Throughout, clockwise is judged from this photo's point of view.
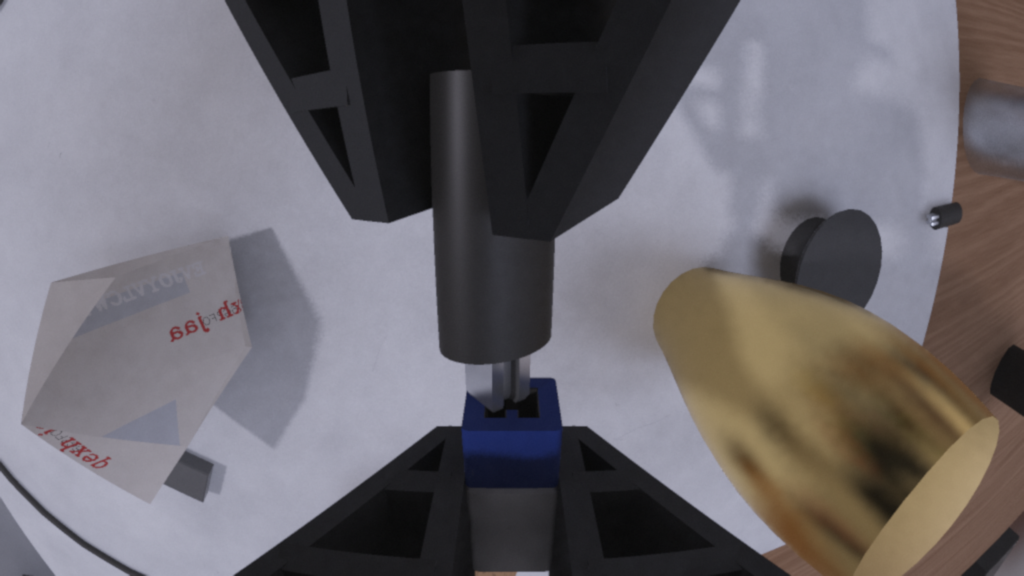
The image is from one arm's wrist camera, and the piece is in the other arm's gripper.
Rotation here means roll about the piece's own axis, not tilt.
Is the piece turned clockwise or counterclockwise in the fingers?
Clockwise

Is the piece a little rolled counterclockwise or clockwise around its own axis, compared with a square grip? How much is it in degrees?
24.8 degrees clockwise
